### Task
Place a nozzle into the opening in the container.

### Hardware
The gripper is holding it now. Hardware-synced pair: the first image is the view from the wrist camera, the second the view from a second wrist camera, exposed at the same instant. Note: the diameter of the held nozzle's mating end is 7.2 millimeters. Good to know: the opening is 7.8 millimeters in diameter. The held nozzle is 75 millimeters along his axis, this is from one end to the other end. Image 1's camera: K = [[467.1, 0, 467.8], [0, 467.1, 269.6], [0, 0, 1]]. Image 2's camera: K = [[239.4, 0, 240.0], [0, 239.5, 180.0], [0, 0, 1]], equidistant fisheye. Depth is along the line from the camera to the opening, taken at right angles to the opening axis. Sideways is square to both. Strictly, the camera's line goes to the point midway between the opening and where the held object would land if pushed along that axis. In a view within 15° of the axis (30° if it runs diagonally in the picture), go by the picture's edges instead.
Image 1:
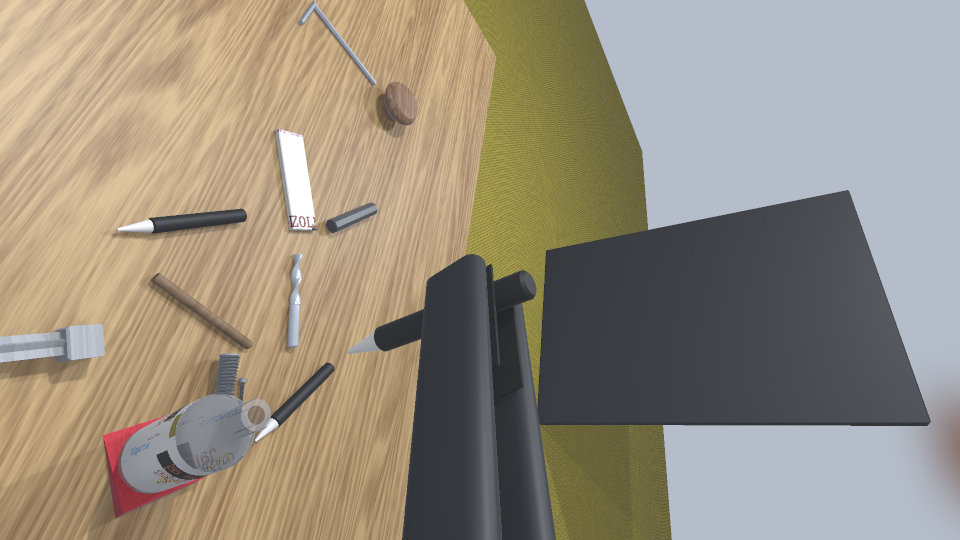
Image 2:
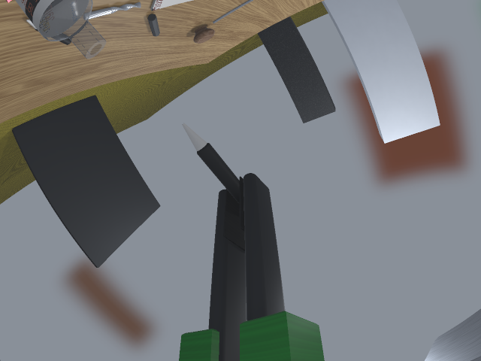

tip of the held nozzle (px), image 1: (348, 351)
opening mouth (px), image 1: (256, 414)
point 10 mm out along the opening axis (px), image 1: (270, 409)
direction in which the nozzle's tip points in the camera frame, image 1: [-0.81, 0.34, 0.47]
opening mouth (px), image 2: (96, 49)
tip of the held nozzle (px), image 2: (183, 123)
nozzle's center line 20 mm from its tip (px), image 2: (206, 152)
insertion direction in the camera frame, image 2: [-0.62, -0.68, -0.38]
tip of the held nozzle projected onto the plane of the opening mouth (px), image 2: (107, 40)
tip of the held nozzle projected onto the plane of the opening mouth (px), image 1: (250, 397)

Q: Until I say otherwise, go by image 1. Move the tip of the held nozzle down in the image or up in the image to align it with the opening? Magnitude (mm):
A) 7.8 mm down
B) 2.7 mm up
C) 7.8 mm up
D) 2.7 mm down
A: A

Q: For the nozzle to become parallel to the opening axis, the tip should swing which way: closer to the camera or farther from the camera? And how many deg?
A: 1 degree farther

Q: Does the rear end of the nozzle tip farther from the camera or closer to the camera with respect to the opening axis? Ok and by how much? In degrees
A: 1 degree farther

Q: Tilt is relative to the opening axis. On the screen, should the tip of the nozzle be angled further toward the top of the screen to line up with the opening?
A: No

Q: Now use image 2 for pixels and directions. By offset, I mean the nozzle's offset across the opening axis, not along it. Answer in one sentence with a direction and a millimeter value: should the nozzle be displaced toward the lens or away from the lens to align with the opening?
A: It should be displaced 2.3 mm toward the lens.

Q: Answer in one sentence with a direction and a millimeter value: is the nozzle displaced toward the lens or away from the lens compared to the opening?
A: It is displaced 2.3 mm away from the lens.
